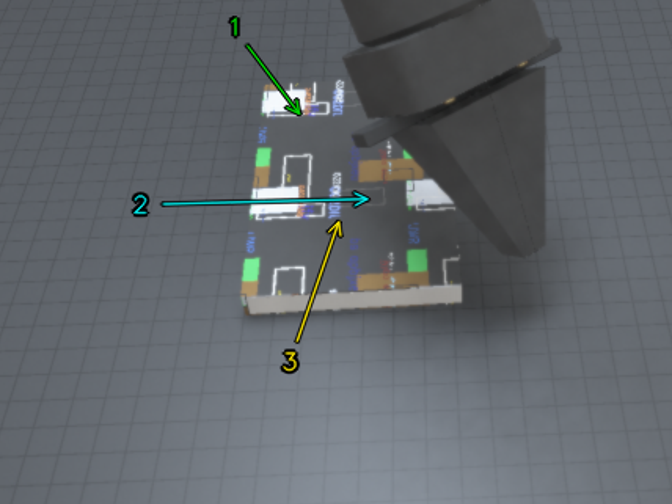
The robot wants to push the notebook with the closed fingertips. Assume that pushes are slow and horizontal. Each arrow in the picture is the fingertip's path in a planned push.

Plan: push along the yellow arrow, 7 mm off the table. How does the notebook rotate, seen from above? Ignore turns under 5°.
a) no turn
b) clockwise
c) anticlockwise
a
